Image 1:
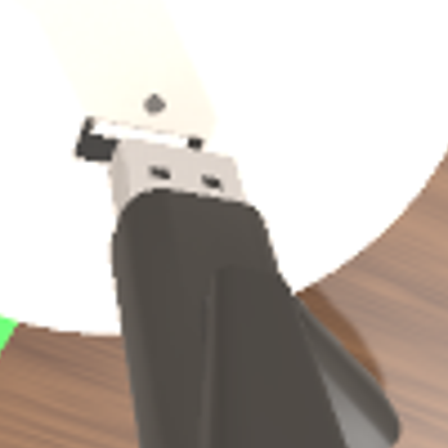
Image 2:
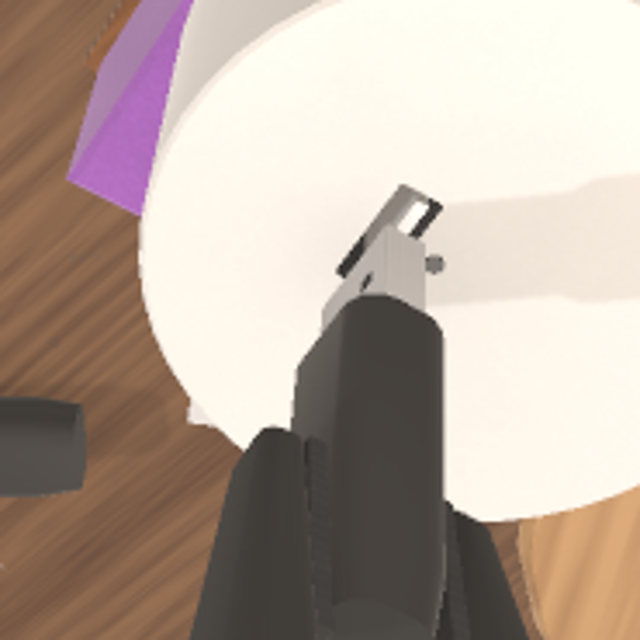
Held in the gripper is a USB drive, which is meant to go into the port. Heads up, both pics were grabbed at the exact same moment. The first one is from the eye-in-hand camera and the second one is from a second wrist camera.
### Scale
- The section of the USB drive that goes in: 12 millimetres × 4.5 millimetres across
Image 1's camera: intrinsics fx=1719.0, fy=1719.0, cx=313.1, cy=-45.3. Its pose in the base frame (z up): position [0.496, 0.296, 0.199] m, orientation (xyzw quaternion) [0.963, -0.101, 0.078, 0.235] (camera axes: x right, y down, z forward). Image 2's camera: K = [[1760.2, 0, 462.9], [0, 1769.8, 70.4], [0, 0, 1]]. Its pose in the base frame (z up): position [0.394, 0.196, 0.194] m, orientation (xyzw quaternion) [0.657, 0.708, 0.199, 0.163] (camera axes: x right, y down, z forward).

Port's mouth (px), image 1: (138, 148)
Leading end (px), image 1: (171, 163)
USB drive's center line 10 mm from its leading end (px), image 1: (184, 223)
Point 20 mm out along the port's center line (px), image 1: (163, 268)
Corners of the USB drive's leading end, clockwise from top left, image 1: (119, 134), (235, 155), (221, 192), (106, 171)
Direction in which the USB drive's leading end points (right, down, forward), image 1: [-0.20, -0.45, 0.87]
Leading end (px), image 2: (373, 275)
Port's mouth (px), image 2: (388, 239)
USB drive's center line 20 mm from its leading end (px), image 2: (366, 413)
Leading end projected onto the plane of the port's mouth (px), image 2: (374, 262)
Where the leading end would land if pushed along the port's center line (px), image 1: (168, 151)
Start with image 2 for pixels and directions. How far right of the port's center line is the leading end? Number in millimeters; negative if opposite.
-1.4
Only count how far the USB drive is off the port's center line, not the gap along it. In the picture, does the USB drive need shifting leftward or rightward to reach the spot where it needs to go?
It needs shifting rightward.
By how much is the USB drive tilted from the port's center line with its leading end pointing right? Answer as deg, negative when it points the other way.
+1
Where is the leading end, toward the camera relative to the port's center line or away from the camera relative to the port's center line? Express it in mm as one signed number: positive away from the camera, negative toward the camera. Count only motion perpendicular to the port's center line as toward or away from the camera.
+2.7
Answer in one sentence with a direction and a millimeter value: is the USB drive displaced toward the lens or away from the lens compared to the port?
It is displaced 2.7 mm away from the lens.
